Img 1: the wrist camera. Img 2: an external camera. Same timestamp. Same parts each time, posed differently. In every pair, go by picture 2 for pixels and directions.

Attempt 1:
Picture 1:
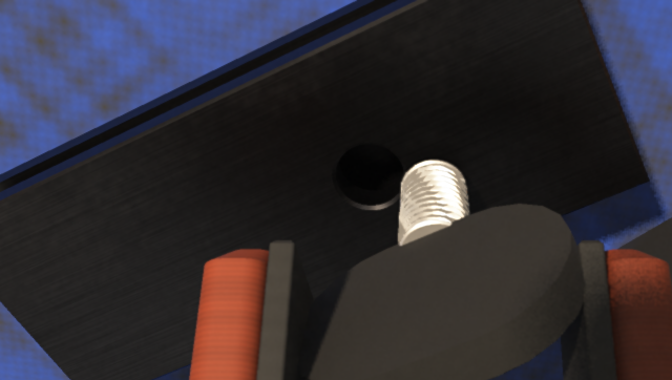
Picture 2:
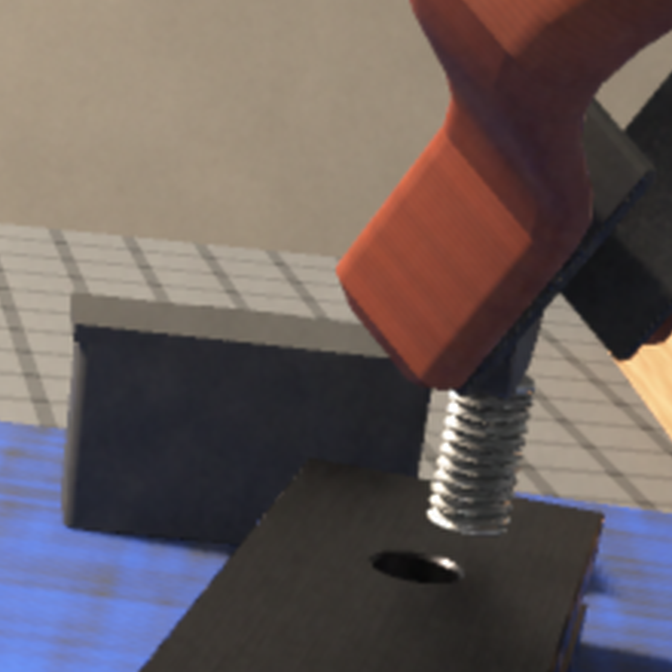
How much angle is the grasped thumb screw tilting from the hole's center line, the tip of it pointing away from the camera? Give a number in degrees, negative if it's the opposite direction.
0

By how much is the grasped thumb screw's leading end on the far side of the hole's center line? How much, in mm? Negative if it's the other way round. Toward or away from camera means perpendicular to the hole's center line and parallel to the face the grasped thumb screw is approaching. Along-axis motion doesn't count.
6.6

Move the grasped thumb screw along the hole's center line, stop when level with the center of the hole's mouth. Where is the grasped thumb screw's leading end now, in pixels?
(462, 553)

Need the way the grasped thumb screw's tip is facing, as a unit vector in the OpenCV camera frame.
[-0.16, 0.88, 0.44]

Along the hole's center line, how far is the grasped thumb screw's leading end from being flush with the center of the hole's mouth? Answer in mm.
2.9 mm

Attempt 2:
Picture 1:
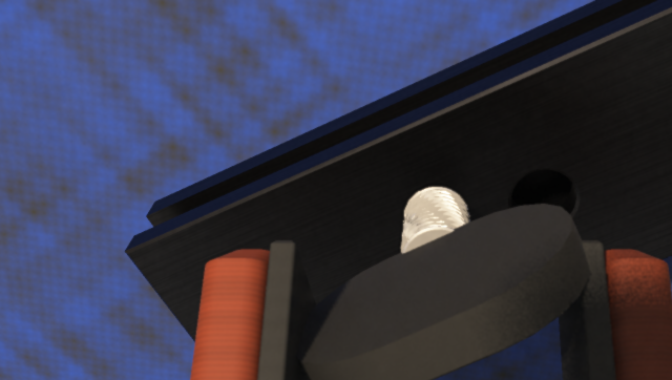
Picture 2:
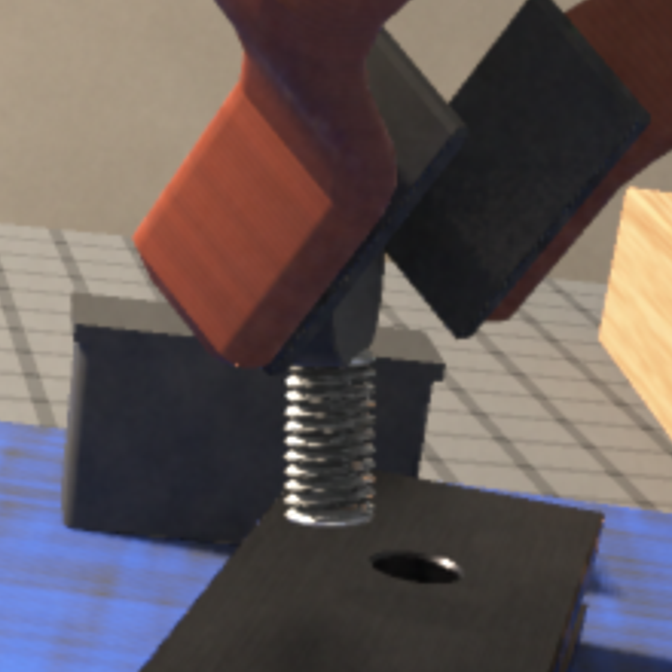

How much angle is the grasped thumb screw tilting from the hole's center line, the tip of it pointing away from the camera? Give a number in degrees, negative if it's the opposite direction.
-6

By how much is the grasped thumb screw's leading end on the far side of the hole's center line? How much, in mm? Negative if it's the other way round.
-10.8

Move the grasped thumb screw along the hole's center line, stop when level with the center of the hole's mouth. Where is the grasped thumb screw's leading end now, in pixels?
(320, 589)

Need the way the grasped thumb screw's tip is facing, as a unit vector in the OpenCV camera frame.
[-0.01, 0.94, 0.35]

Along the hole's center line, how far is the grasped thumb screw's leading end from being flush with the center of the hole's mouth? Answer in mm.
6.6 mm

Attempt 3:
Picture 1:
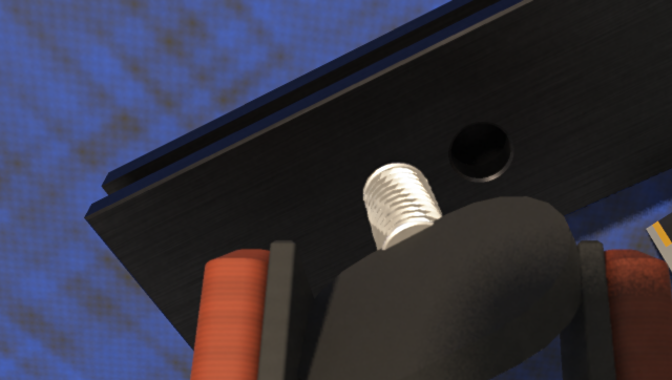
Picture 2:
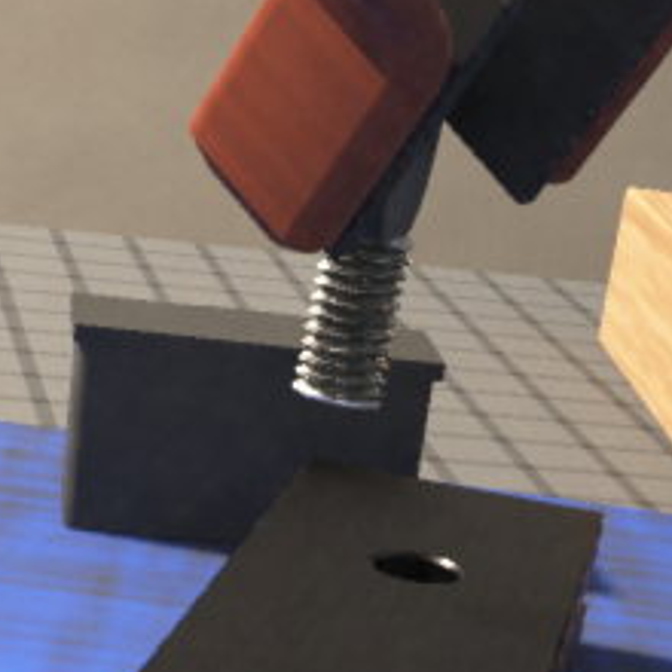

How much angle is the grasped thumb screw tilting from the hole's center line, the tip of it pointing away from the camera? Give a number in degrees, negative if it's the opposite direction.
-5

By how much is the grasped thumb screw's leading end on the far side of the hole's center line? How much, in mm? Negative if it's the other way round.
-8.8

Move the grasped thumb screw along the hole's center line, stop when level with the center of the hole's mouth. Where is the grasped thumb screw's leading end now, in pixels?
(310, 581)

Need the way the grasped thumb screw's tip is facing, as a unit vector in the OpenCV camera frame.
[-0.20, 0.91, 0.36]

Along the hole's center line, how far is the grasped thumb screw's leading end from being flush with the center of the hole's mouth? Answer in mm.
16.8 mm

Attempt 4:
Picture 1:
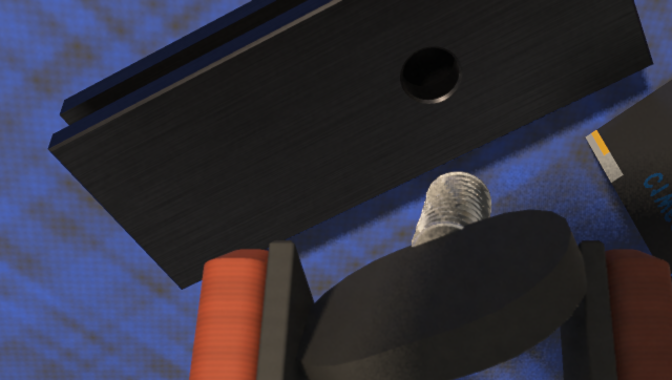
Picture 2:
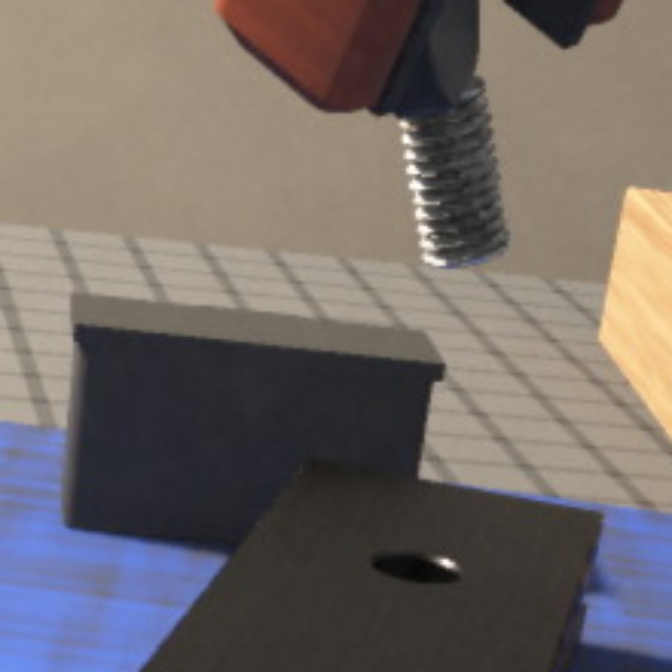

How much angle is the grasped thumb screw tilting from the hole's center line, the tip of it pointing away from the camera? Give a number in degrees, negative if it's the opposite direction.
8

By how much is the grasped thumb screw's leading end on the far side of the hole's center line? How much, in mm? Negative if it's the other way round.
-1.7

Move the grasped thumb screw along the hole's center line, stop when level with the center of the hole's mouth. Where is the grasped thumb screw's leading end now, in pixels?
(416, 572)

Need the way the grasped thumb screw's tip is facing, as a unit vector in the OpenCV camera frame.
[0.20, 0.83, 0.53]

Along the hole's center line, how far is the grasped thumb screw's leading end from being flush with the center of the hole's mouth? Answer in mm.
29.3 mm

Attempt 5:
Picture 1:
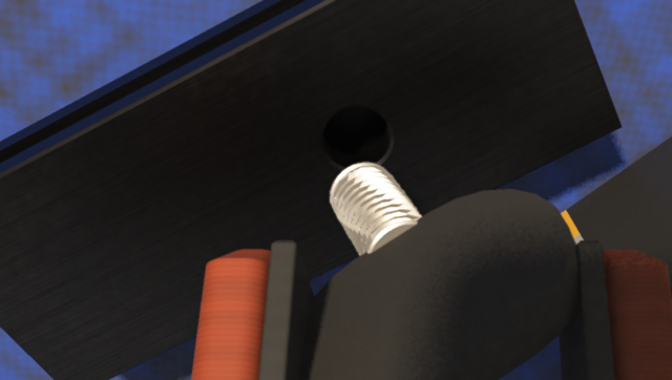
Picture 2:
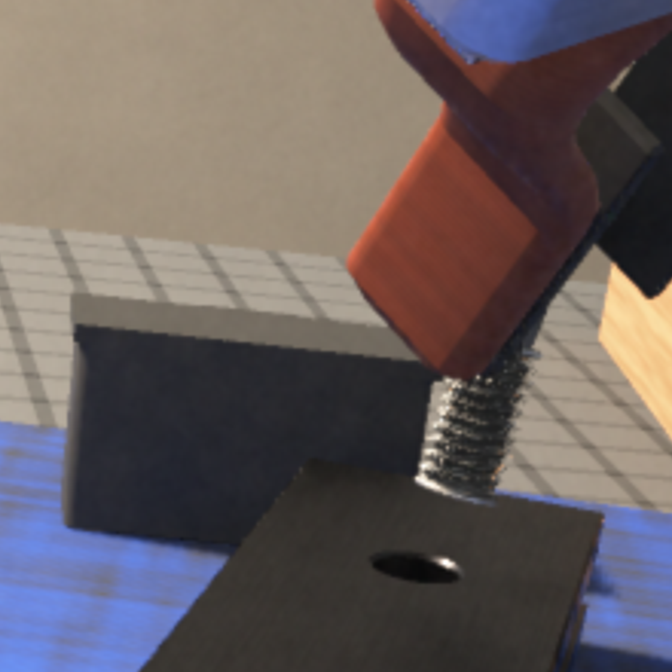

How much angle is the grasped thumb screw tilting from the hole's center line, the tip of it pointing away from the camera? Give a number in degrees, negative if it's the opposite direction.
-11

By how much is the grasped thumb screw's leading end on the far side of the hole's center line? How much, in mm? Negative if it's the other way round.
-1.7

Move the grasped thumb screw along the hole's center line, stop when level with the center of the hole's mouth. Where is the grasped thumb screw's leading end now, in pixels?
(441, 576)

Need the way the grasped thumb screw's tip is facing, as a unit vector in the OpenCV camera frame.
[-0.28, 0.92, 0.27]

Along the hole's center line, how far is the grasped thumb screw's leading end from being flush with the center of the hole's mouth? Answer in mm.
7.9 mm
